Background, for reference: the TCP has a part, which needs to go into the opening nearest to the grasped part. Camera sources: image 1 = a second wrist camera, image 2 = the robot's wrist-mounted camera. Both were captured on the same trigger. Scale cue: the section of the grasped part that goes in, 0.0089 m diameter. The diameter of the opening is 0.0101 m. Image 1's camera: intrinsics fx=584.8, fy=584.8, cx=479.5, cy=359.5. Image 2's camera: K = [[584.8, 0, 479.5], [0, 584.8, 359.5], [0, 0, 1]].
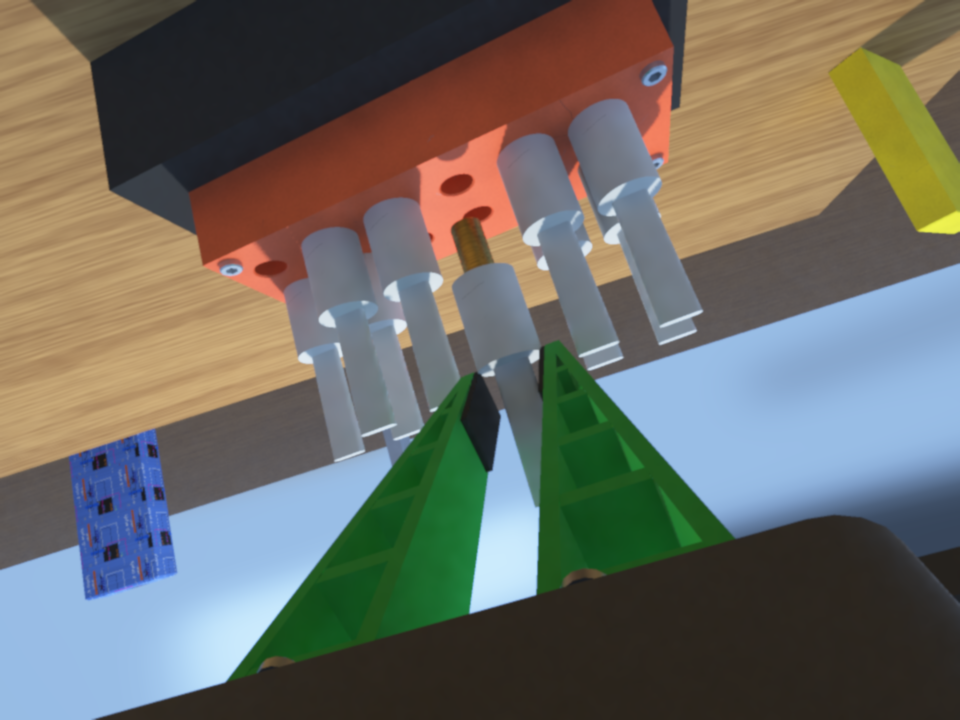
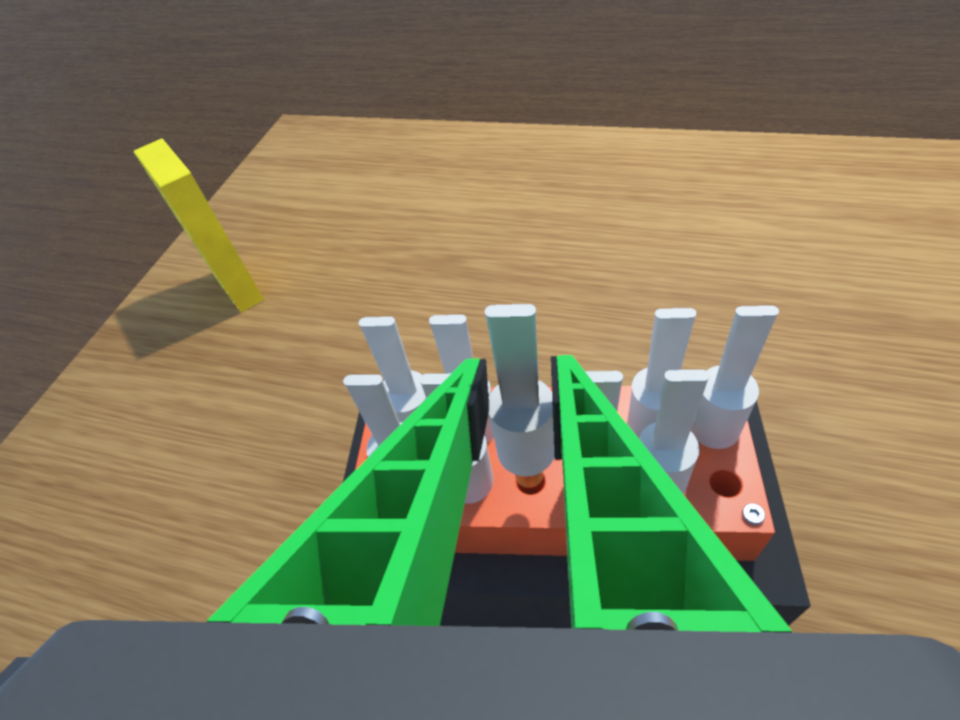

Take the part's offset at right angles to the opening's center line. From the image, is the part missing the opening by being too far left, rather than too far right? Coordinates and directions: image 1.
Yes
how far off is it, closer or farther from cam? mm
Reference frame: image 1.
closer, 6.1 mm
